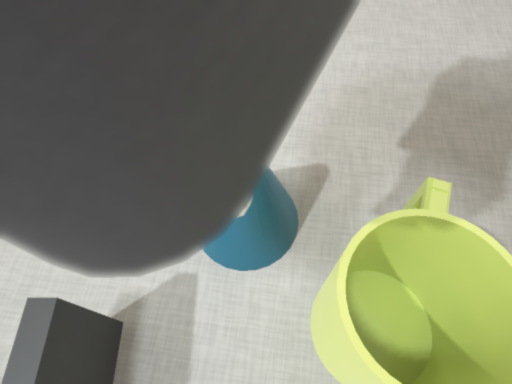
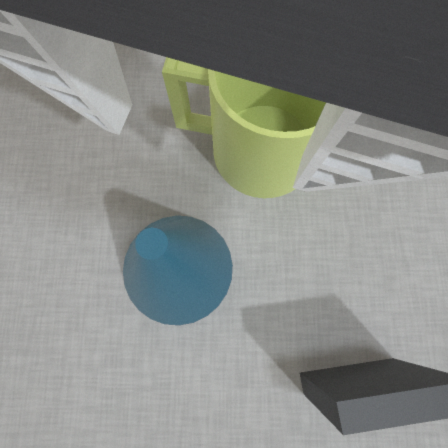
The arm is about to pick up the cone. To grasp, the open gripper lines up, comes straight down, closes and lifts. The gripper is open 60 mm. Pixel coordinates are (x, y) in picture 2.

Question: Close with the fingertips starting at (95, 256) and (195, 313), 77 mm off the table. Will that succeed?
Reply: No.
